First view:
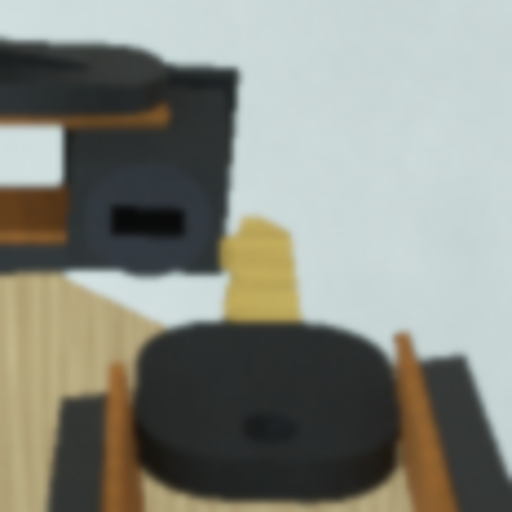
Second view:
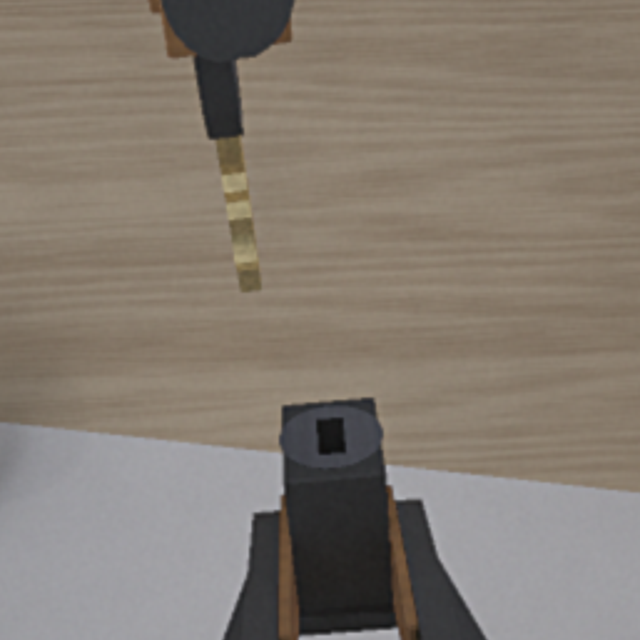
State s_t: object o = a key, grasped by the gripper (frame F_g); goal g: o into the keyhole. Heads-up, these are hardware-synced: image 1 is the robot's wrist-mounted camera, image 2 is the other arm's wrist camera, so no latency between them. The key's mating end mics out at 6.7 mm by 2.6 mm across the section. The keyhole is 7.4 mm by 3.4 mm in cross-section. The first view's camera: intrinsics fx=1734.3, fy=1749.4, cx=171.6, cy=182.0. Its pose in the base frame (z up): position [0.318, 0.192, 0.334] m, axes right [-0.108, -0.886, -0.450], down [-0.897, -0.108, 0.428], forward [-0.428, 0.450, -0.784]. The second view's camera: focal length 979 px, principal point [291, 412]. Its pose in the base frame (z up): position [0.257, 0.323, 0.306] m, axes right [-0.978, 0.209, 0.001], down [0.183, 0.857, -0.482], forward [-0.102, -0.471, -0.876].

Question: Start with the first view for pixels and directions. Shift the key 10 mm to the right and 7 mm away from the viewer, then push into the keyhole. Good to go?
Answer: No. That move goes the wrong way. Turn the key 2° clockwise, as seen from its rear end. Move the key 10 mm to the left and 7 mm away from the viewer. Then slide it straight in.
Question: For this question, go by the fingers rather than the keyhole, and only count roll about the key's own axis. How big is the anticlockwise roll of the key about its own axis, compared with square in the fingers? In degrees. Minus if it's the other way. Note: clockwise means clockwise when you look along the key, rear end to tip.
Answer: -8
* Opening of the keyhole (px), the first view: [147, 221]
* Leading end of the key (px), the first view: [251, 229]
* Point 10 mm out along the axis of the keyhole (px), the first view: [146, 269]
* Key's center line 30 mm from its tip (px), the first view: [265, 410]
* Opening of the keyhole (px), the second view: [331, 436]
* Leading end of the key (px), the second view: [251, 287]
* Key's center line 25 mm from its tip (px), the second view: [219, 74]
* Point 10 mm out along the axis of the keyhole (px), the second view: [324, 365]
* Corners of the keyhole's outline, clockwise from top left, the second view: [315, 419], [342, 417], [346, 453], [318, 455]
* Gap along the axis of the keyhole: 16 mm
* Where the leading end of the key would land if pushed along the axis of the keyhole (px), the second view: [266, 400]
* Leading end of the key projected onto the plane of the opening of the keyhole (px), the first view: [243, 153]
